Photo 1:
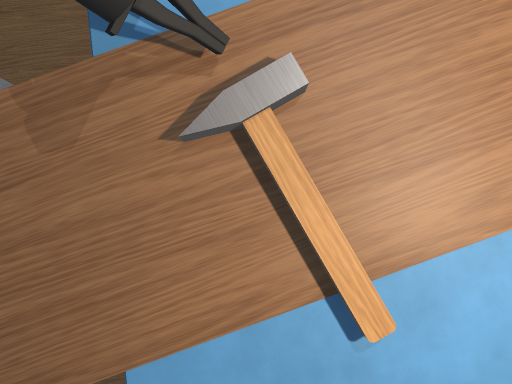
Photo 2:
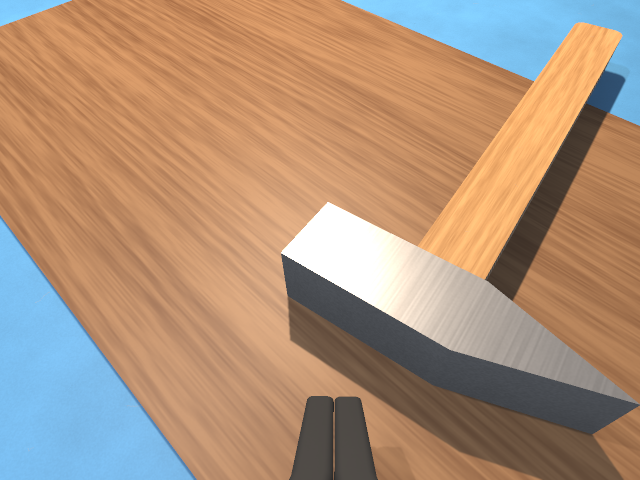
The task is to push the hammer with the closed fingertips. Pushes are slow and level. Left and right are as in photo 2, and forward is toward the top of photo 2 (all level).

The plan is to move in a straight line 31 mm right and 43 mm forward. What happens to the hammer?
It slides along with almost no turn.

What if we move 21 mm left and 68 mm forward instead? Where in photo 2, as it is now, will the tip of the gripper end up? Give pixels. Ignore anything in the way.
(276, 236)

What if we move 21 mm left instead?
(265, 413)

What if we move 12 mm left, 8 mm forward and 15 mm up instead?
(292, 366)

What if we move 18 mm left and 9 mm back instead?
(272, 444)

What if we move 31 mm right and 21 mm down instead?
(428, 432)

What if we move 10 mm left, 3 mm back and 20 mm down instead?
(303, 441)
